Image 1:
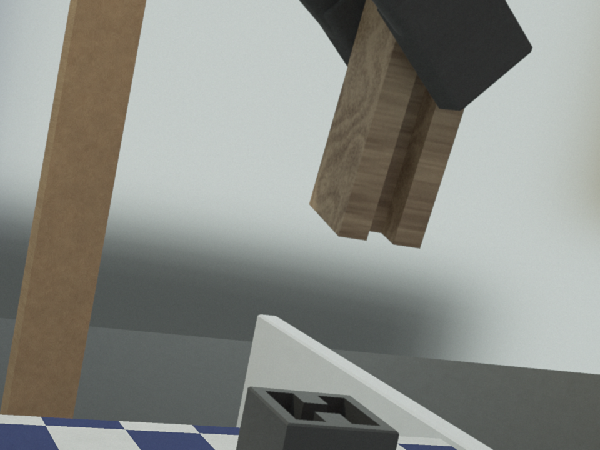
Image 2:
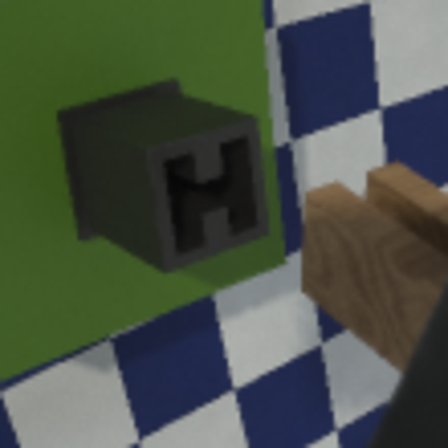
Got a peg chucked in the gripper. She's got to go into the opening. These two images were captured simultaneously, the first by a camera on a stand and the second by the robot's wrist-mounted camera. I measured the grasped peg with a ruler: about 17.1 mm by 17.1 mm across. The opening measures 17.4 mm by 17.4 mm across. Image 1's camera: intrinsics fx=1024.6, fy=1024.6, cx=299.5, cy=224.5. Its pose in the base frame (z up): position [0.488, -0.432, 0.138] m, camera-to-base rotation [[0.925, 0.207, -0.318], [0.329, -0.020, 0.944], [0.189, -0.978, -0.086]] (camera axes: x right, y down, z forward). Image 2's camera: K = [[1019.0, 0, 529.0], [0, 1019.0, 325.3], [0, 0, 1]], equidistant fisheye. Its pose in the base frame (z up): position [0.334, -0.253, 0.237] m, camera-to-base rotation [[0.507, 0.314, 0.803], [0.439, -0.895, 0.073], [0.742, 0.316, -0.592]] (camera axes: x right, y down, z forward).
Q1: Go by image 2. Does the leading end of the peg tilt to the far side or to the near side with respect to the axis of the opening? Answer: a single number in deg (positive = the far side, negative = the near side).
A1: -7
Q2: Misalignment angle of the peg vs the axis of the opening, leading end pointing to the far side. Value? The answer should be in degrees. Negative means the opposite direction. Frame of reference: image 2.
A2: -7
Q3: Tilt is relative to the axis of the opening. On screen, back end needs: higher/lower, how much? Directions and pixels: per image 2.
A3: Higher, 11°
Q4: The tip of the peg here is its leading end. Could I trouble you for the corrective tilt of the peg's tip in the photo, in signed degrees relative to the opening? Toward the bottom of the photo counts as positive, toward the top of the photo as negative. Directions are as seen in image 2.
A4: +11°
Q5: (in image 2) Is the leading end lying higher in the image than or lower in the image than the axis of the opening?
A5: Higher
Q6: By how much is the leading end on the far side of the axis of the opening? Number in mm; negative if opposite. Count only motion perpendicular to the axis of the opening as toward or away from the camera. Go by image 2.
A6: 0.4
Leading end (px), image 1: [363, 226]
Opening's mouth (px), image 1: [321, 408]
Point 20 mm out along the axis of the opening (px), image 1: [341, 307]
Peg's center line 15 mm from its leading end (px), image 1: [385, 152]
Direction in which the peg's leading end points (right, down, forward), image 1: [-0.26, 0.92, 0.29]
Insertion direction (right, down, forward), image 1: [-0.19, 0.98, 0.09]
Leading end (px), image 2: [348, 225]
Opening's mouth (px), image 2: [212, 195]
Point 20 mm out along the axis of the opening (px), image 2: [276, 222]
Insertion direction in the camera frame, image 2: [-0.74, -0.32, 0.59]
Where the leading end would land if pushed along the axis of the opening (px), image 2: [222, 175]
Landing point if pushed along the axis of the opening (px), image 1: [327, 404]
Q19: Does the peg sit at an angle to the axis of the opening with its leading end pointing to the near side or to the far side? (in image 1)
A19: Far side
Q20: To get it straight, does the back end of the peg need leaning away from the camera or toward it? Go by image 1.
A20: Away from the camera
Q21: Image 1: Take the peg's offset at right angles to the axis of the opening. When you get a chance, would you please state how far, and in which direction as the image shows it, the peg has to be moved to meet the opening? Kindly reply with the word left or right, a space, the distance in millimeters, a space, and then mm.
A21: left 1.0 mm
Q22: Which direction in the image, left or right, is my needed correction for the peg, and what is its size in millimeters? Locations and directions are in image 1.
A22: Left, 1.0 mm
